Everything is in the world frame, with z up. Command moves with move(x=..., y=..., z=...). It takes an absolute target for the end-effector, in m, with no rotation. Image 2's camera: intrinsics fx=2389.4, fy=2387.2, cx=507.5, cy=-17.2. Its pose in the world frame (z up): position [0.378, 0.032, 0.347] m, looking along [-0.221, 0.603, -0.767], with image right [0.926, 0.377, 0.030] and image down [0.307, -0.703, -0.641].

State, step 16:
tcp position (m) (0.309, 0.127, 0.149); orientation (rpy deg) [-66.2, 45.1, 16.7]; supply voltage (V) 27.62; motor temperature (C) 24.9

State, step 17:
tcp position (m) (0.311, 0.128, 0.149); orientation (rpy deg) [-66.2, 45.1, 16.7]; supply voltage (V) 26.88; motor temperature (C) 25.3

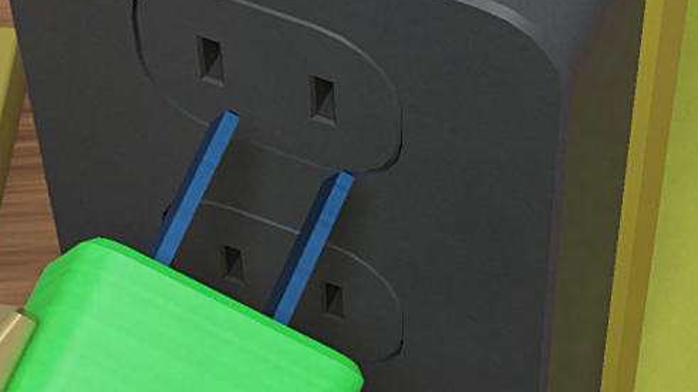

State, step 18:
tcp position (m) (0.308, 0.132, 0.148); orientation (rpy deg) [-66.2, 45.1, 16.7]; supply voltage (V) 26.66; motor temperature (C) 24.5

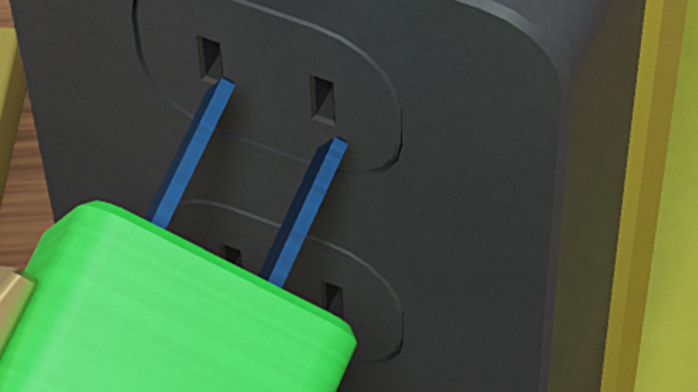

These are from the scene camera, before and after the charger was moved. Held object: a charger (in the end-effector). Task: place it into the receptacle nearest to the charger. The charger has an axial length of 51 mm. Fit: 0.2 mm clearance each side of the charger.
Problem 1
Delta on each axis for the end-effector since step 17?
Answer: (-0.003, 0.004, -0.001)

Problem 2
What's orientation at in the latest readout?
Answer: [-66.2, 45.1, 16.7]

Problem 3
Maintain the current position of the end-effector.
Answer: move(x=0.308, y=0.132, z=0.148)

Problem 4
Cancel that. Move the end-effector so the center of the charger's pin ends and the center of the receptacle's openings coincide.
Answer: move(x=0.304, y=0.137, z=0.145)
